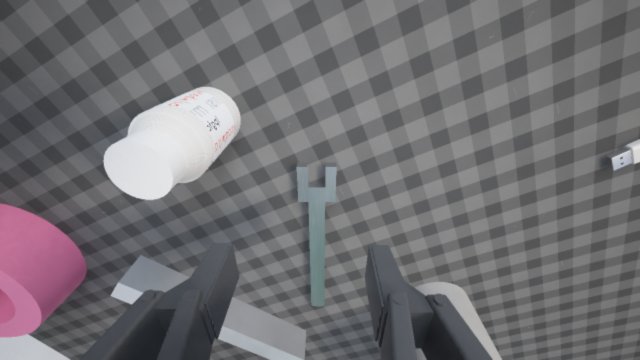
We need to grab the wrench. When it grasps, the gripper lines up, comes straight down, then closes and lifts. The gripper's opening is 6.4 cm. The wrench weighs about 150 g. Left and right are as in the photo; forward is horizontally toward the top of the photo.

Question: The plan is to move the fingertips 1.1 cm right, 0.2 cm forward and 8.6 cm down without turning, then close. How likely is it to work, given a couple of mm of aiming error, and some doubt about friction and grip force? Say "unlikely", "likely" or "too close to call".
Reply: likely

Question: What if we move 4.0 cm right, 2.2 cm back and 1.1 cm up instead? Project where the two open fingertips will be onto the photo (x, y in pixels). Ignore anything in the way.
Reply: (316, 309) and (446, 311)

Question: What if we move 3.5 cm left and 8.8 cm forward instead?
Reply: (89, 66) and (283, 67)
